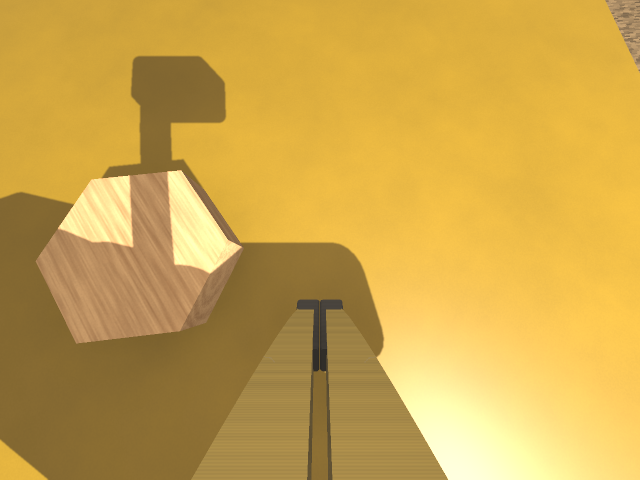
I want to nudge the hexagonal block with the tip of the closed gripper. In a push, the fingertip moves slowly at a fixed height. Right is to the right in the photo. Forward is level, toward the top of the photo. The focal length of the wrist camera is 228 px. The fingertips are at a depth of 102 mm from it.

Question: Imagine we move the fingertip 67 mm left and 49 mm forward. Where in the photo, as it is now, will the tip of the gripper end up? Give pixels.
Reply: [182, 207]

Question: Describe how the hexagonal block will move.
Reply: It slides, and turns counterclockwise by about 20° (seen from above).
